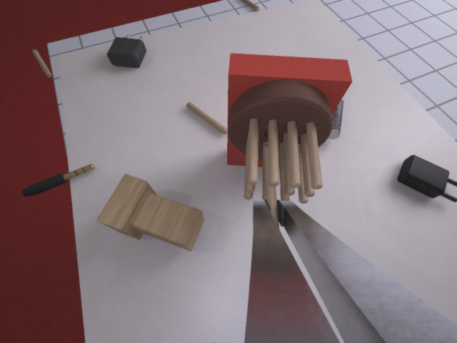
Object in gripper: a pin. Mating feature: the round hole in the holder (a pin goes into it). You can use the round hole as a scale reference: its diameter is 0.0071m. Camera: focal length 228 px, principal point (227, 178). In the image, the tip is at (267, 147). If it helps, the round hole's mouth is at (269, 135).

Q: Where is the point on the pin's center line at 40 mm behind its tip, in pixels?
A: (271, 204)
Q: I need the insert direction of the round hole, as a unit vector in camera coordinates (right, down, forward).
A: [0.07, -0.90, 0.43]
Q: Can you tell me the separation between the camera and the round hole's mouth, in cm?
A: 17.2 cm
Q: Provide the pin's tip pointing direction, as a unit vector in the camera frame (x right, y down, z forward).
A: [0.00, -0.92, 0.40]
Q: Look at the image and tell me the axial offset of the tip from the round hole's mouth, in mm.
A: 15 mm
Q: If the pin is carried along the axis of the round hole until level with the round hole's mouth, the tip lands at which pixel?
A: (267, 129)
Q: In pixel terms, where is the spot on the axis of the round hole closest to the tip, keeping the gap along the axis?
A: (269, 152)
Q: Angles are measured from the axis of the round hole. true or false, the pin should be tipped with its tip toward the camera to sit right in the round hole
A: false
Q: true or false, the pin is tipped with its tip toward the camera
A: true
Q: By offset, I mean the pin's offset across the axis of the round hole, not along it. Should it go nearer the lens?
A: No
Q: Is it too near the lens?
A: Yes
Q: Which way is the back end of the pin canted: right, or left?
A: It's canted right.
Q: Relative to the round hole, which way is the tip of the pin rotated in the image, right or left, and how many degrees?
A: Left, 4 degrees
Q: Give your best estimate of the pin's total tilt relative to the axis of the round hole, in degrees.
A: 5 deg
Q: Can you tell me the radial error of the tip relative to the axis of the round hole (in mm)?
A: 6 mm
